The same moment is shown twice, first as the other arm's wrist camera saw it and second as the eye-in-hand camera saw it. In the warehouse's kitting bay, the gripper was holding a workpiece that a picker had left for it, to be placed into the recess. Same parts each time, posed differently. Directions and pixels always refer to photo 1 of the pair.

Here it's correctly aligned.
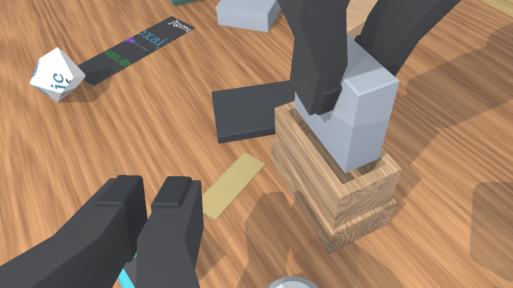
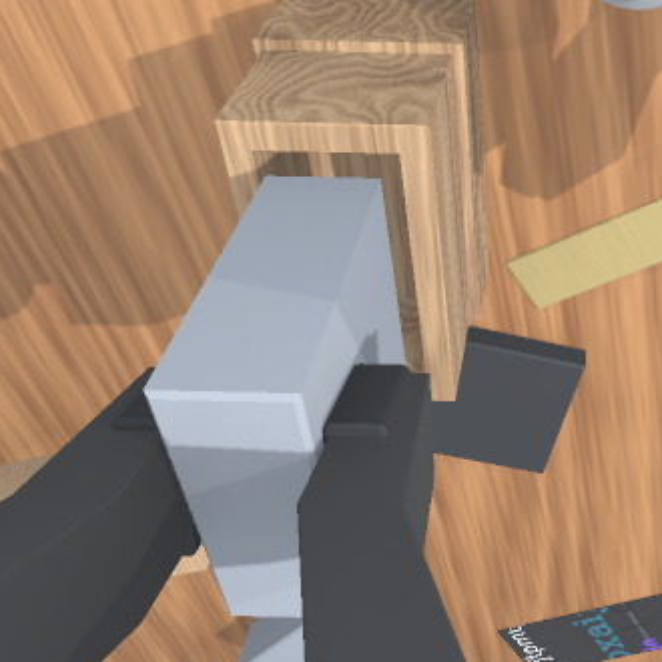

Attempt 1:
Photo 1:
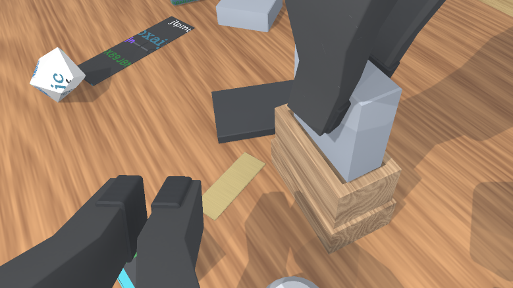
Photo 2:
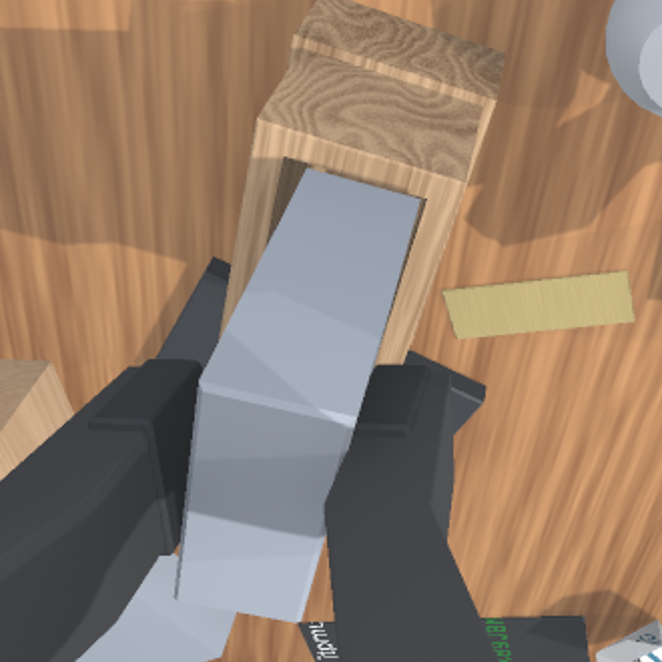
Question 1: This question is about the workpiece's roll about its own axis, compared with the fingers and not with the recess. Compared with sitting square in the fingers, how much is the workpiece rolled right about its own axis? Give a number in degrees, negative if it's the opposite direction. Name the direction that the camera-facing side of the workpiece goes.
-18

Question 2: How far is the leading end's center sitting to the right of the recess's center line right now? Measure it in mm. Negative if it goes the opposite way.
0.7

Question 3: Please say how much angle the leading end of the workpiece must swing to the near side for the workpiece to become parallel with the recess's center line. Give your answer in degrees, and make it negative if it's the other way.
0
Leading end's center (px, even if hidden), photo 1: (334,140)
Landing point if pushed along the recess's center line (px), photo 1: (334,142)
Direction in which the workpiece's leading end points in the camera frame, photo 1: [0.00, 0.71, 0.70]

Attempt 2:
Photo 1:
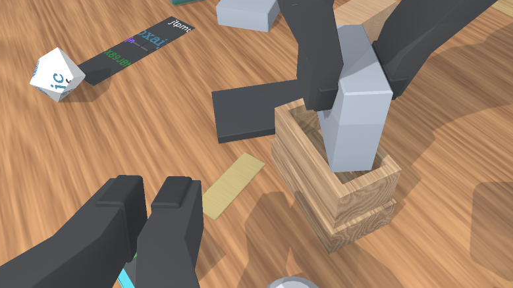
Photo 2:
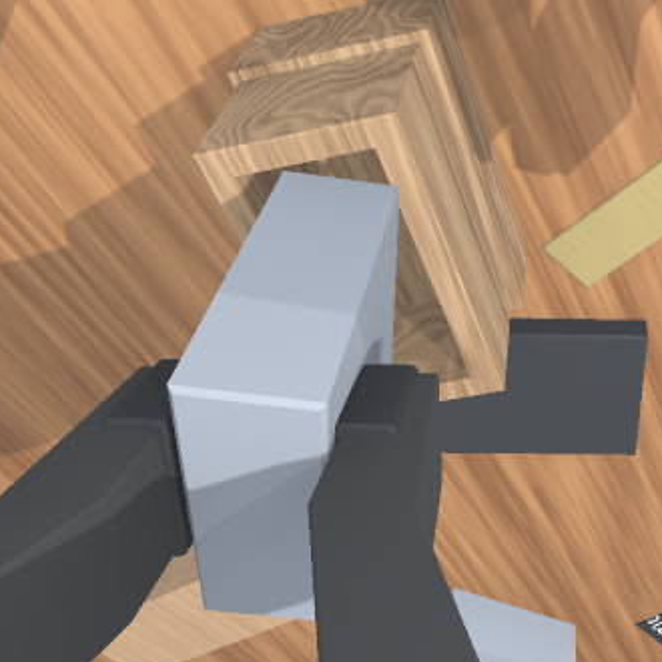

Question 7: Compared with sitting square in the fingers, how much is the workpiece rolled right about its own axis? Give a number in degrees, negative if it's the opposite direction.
-8

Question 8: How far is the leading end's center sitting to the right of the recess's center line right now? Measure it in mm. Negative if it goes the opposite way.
3.1

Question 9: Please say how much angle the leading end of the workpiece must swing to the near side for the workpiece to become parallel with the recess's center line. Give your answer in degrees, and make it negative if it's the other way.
-1
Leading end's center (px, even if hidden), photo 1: (340,133)
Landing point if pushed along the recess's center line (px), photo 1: (340,134)
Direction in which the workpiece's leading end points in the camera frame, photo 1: [-0.02, 0.72, 0.69]

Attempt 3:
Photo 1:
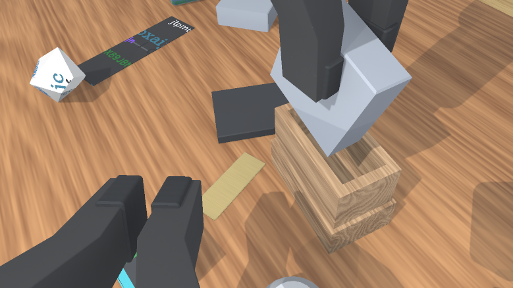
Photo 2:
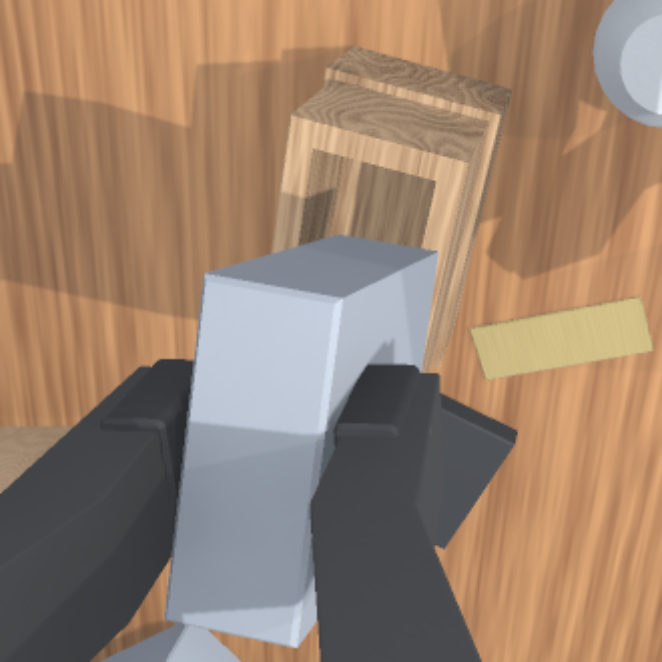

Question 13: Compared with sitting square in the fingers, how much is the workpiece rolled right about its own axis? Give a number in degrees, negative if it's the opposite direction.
-8

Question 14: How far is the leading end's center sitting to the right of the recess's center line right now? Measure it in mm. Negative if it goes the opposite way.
-10.6

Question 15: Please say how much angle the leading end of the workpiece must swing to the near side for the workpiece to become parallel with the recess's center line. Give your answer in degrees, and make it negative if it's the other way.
10
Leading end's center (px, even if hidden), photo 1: (313,107)
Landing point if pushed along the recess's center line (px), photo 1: (311,137)
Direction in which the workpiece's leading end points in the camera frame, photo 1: [-0.25, 0.54, 0.81]

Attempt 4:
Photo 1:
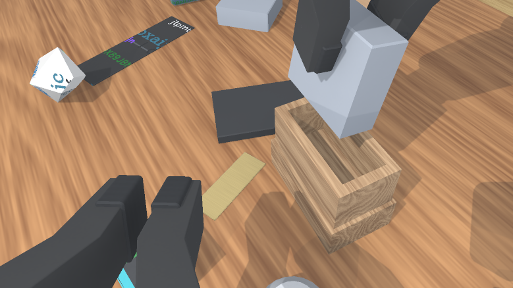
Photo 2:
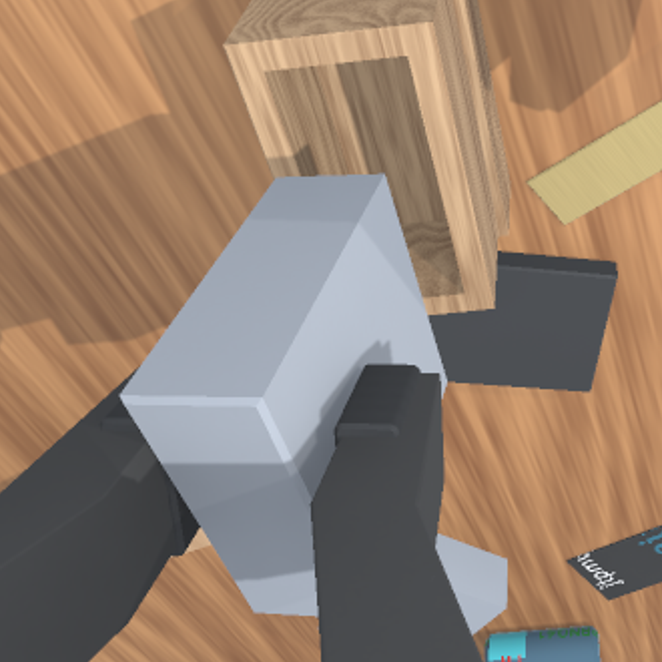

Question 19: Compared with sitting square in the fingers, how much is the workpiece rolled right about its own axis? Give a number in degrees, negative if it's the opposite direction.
8

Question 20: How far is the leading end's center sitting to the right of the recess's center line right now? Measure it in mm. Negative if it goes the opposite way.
-4.8

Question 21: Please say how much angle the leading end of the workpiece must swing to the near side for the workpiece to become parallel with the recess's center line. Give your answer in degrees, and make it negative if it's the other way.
-5
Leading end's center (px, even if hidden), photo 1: (327,102)
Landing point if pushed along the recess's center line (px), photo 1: (325,122)
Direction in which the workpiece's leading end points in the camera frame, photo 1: [-0.16, 0.75, 0.65]

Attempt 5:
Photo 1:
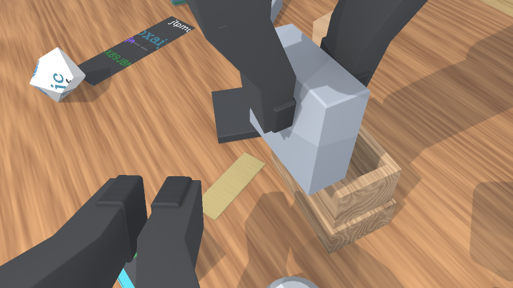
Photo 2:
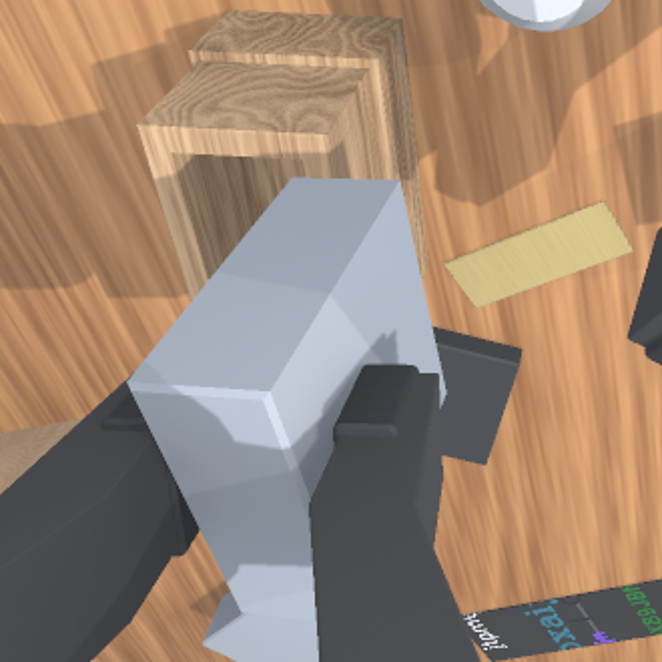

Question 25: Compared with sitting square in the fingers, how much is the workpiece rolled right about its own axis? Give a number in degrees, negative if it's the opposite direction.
5

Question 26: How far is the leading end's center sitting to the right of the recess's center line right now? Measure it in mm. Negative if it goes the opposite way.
-17.0

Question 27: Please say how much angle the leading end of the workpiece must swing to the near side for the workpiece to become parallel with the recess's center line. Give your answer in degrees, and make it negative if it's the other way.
-3
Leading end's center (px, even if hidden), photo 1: (294,149)
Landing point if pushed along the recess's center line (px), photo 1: (294,166)
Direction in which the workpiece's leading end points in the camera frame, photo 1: [-0.08, 0.73, 0.67]
